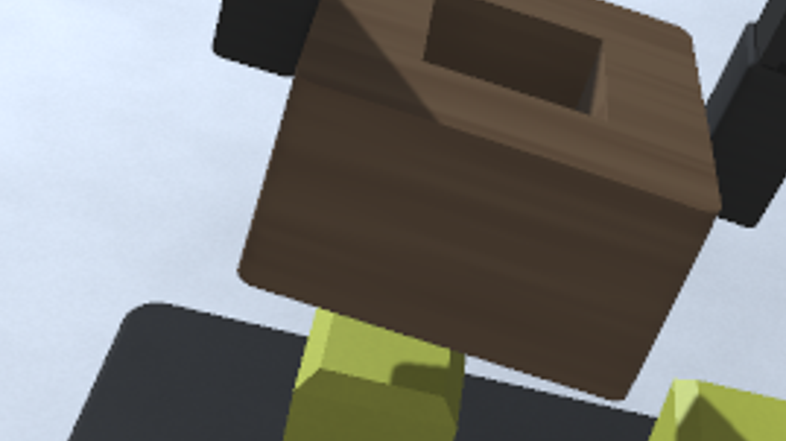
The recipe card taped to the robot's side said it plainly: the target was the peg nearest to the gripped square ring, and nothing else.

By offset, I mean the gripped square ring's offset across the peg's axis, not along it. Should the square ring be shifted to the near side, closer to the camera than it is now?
Yes
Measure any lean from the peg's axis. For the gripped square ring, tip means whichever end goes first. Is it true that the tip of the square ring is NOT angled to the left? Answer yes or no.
no
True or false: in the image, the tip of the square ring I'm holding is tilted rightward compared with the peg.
False
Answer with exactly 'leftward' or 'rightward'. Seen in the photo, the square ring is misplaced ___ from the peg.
rightward
